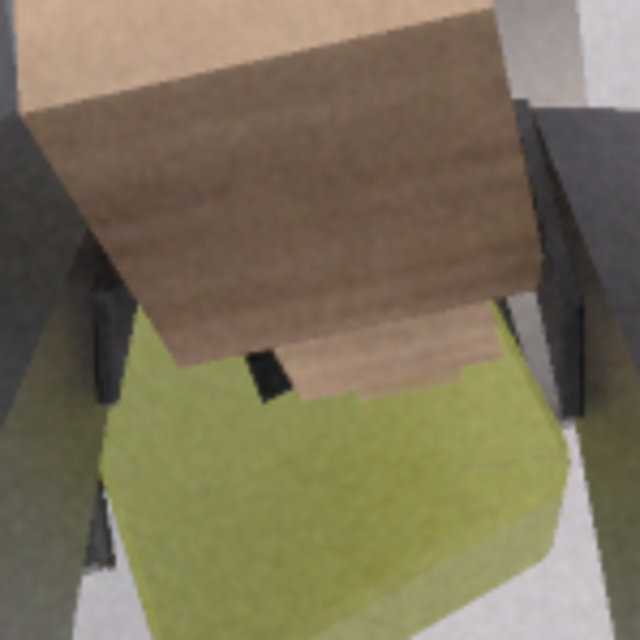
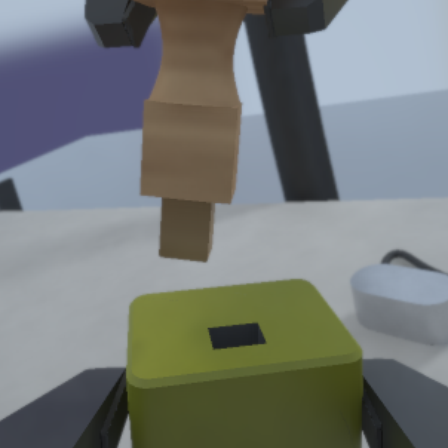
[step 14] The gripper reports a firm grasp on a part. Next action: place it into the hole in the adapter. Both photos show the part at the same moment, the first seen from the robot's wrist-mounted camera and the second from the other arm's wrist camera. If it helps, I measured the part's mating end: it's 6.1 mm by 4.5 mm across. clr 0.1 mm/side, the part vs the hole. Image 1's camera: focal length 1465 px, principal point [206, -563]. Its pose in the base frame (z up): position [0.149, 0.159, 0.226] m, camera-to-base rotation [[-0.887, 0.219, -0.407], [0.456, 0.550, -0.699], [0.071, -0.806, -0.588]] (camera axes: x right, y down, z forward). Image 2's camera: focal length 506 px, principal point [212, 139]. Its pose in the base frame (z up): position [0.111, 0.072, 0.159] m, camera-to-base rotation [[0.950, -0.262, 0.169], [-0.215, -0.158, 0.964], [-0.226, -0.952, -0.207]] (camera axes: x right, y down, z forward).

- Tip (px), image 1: [403, 349]
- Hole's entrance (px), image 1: [292, 342]
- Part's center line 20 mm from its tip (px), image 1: [359, 230]
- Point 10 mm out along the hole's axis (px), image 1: [281, 285]
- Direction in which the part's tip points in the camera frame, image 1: [0.20, 0.71, 0.67]
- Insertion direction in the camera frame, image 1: [0.10, 0.75, 0.65]
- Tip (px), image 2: [186, 253]
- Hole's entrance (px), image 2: [236, 335]
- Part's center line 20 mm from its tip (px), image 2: [195, 97]
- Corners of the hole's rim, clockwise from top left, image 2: [207, 328], [257, 322], [267, 343], [213, 349]
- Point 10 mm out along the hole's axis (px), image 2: [233, 257]
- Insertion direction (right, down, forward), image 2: [0.04, 0.98, 0.17]
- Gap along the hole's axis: 8.7 mm
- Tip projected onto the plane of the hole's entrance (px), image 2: [189, 316]
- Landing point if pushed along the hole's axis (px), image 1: [405, 396]

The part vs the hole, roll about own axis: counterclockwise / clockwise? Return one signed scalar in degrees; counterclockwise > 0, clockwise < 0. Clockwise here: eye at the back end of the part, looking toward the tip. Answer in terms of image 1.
-15.5

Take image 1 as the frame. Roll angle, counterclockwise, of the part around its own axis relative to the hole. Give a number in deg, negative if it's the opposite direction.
-15.5

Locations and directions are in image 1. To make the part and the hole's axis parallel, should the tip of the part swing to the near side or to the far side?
Near side

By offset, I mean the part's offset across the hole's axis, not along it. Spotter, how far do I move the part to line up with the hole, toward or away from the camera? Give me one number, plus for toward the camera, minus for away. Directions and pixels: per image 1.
-3.6 mm

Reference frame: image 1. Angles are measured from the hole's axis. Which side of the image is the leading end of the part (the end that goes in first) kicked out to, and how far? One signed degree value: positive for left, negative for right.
-5.9°

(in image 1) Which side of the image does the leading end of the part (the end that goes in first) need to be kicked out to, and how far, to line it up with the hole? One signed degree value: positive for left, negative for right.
5.9°

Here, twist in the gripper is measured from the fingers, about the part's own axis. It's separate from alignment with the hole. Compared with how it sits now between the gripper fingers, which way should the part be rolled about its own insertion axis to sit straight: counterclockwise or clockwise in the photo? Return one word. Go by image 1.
clockwise

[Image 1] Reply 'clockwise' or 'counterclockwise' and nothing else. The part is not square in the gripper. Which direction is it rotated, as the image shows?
counterclockwise

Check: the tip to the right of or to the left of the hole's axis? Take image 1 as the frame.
Right
